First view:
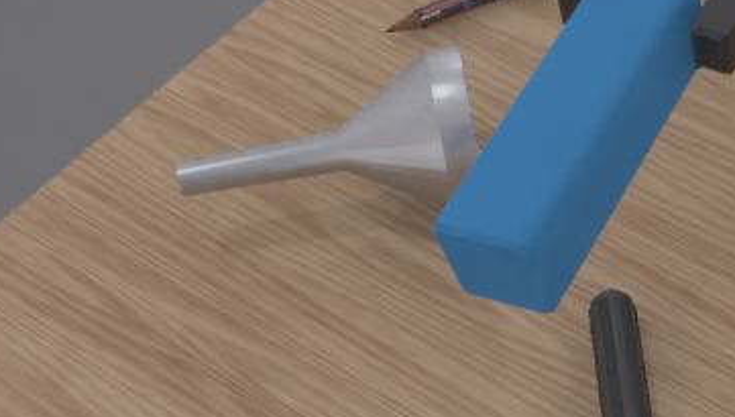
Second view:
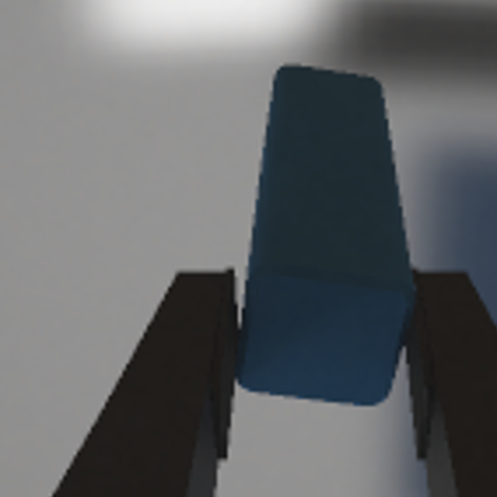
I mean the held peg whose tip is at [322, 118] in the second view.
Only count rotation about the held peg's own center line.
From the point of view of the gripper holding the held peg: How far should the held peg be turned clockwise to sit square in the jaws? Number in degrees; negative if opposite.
-9
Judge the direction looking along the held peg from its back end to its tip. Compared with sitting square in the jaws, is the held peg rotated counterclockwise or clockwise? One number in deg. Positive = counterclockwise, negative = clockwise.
-9
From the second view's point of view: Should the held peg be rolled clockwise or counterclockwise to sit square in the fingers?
Counterclockwise
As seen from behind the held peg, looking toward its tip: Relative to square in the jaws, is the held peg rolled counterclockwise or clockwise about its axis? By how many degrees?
9° clockwise
